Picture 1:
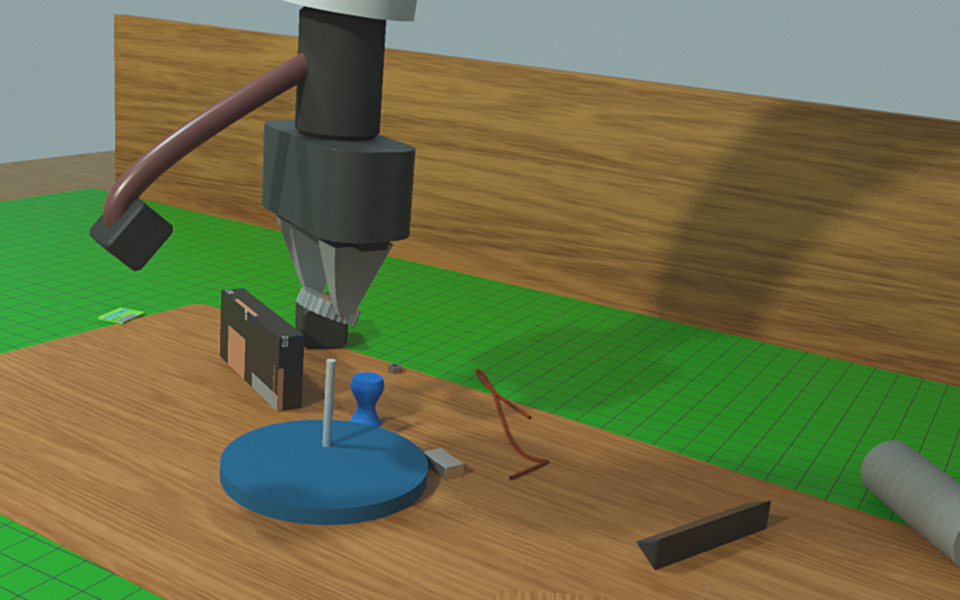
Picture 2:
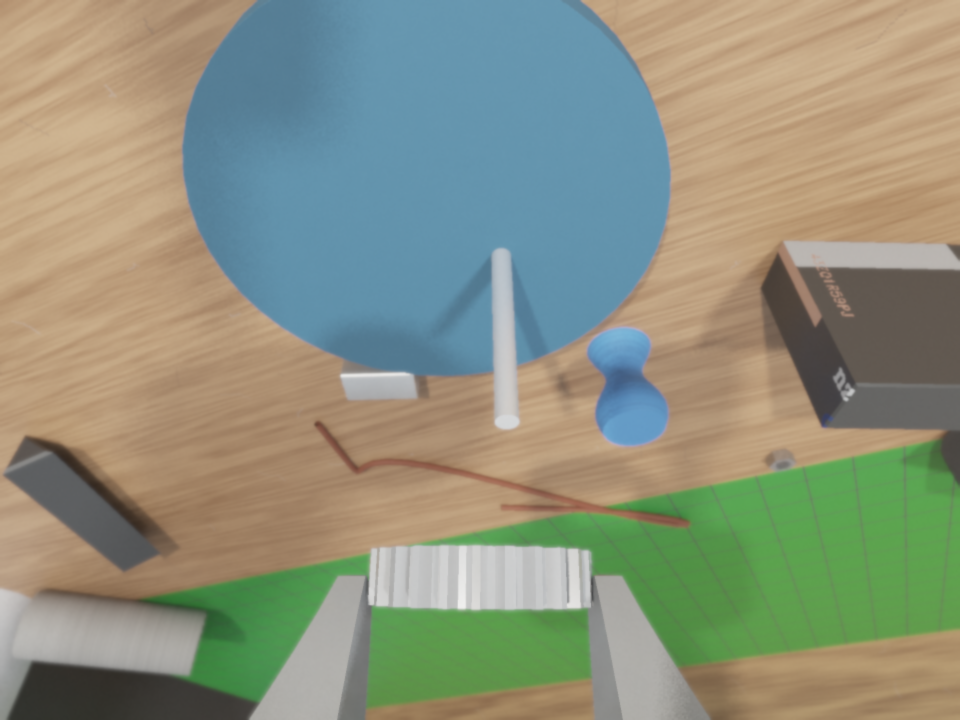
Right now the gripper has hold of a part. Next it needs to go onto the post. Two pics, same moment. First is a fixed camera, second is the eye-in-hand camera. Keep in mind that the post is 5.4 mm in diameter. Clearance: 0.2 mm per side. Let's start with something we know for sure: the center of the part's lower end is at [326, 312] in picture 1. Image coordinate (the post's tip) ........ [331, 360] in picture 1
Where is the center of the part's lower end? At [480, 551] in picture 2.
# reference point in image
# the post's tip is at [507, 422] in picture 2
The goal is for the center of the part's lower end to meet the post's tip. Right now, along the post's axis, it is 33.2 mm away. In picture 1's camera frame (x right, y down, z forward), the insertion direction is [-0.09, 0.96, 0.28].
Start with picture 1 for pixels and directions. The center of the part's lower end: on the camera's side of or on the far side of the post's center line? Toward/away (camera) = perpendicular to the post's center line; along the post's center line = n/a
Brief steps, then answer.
Picture 1: leading end at [326, 312], post at [331, 360]
Picture 2: leading end at [480, 551], post at [507, 422]
Let g be the gap along the axis, d the offset away from picture 1's camera, and s the offset to the right in picture 1
s ≈ -4.4 mm
In picture 1 it looks 28.2 mm out along the axis: 0.94 g + 0.34 d = 28.2
In picture 2 it looks -5.4 mm across the axis (right is positive): 0.87 d - 0.5 s = -5.4
Solving: g = 33.2 mm, d = -8.7 mm
So: Camera's side

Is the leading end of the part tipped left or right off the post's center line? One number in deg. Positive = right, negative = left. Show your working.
Leading end at [326, 312]
10 mm back along its center line: [332, 297]
If it were straight, that would be at [326, 296]
The difference has a component of 5.7 px right
At about 1.7 px/mm, that's 5.7 / 1.7 = 3.4 mm
Its tail end leans asin(3.4 / 10) = 20° that way, so its leading end points left
So: -20

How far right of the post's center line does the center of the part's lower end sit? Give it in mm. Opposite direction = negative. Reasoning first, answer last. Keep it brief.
Leading end at [326, 312], post at [331, 360]
Gap along the axis ≈ 33.2 mm
Pushed straight on, it lands at [323, 365]
Its miss has a component of 7.3 px left
Scale that way ≈ 1.66 px/mm
Offset = 7.3 / 1.66 = 4.4 mm
So: -4.4

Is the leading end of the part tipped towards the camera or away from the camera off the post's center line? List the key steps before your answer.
If it were straight, the part would be seen about 72° from end-on
It's seen about 82° from end-on
Its tail end leans 82 - 72 = 10° away from the camera, so its leading end points towards the camera
So: Towards
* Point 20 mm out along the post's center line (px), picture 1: [332, 329]
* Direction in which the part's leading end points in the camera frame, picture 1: [-0.39, 0.92, 0.07]
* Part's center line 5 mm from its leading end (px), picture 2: [480, 581]
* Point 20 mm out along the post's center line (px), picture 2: [509, 504]
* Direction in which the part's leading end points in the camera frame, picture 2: [0.01, -0.94, 0.33]
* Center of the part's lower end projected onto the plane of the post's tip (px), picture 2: [480, 400]

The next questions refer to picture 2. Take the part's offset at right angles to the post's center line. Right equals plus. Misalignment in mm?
-5.6 mm

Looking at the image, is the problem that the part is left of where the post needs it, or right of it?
It's left of it.

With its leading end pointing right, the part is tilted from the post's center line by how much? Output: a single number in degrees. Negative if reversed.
+1

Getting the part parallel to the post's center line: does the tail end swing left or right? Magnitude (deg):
Right, 1°
